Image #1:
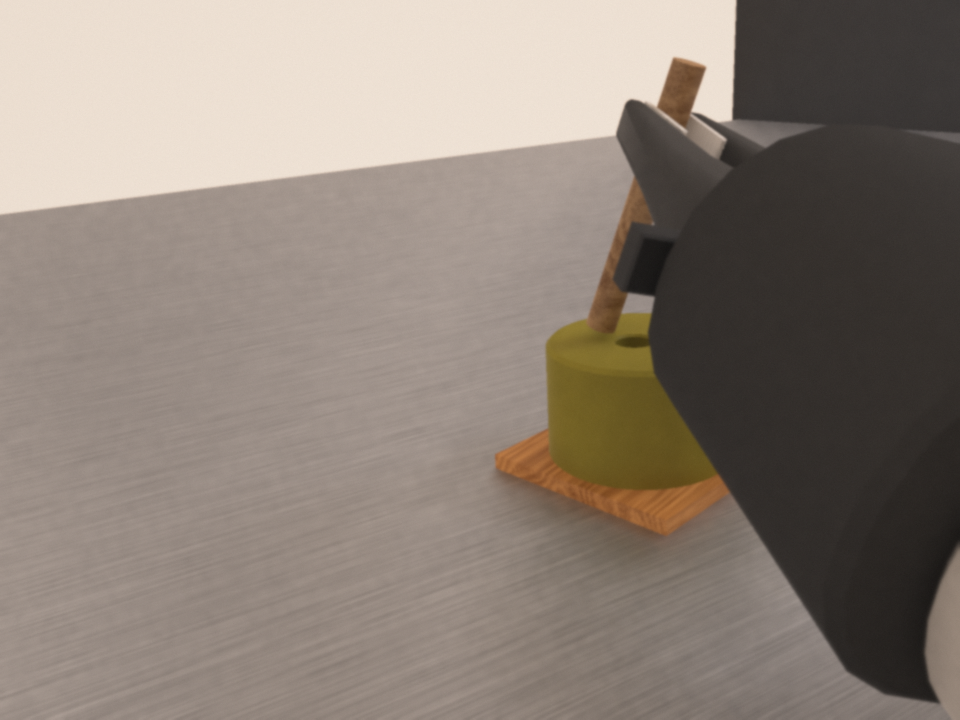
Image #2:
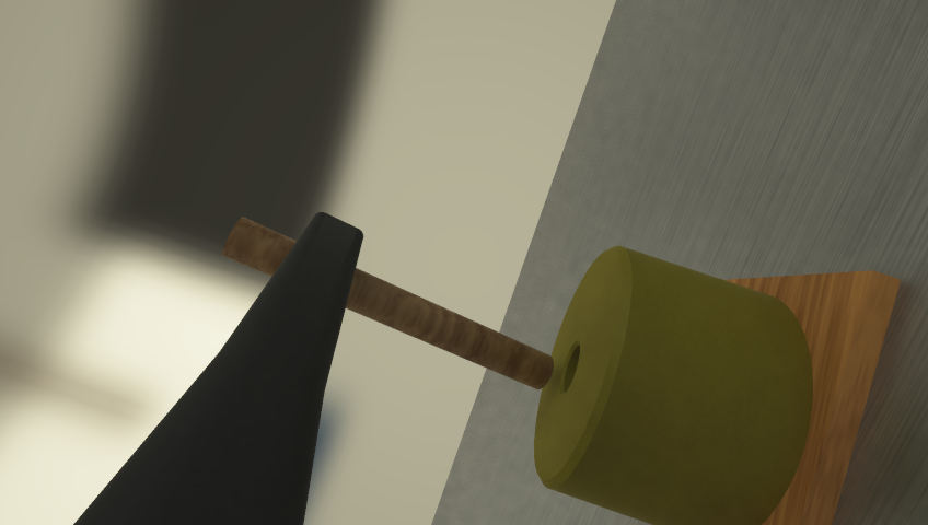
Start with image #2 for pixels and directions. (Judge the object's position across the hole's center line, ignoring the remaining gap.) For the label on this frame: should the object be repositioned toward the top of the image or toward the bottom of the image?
Top
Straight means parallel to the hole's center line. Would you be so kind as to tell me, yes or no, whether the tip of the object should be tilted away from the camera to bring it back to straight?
No
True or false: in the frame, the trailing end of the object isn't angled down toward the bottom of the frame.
True
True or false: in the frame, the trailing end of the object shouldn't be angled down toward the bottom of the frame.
False
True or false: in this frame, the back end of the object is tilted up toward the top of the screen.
True
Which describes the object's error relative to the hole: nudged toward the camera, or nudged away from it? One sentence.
It's nudged away from the camera.
